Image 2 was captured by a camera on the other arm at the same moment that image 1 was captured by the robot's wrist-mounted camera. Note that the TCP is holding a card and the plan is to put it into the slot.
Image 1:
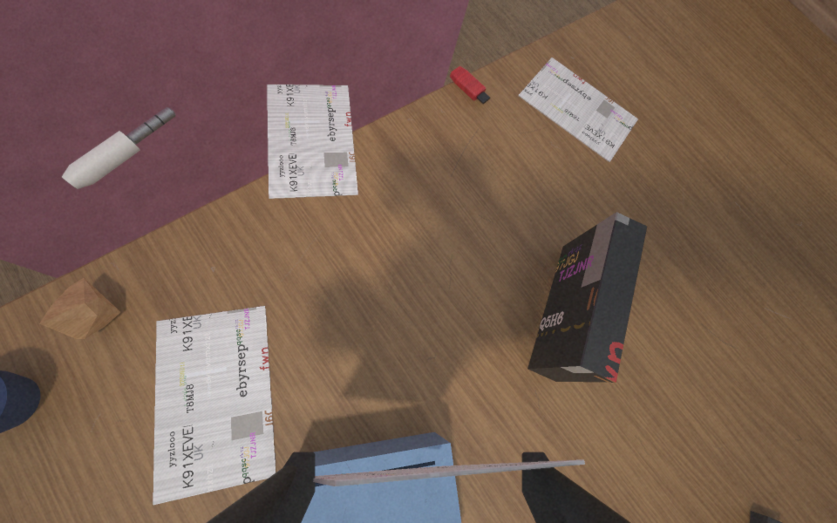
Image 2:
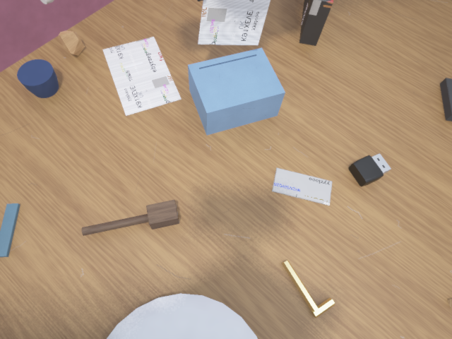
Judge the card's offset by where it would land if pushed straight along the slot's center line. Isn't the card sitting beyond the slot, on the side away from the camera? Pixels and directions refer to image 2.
Yes
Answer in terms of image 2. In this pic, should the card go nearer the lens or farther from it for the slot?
Nearer
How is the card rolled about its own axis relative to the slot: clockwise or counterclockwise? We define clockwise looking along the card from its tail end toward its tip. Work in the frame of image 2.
clockwise
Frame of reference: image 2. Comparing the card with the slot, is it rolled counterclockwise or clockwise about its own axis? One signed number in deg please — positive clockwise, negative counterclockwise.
6.4
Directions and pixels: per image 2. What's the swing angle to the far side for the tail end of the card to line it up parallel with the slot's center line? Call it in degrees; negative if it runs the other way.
-14.2
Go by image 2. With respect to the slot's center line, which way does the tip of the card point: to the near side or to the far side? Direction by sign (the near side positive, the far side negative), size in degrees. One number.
14.2
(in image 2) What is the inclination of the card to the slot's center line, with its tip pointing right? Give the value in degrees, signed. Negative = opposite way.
-6.1
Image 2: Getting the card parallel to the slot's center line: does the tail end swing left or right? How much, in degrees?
left, 6.1°
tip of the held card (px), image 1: (375, 472)
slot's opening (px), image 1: (373, 474)
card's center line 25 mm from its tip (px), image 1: (392, 472)
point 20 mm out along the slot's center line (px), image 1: (375, 487)
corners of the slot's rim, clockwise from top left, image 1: (308, 483), (433, 461), (433, 465), (308, 488)
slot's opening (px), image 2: (228, 61)
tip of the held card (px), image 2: (228, 44)
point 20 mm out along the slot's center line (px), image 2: (229, 44)
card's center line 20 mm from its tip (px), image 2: (233, 22)
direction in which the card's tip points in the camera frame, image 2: [-0.18, 0.62, 0.76]
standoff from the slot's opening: 16 mm
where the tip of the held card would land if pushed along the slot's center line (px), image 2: (227, 58)
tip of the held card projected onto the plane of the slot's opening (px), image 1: (373, 463)
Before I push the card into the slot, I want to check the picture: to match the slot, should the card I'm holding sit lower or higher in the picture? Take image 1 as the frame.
lower
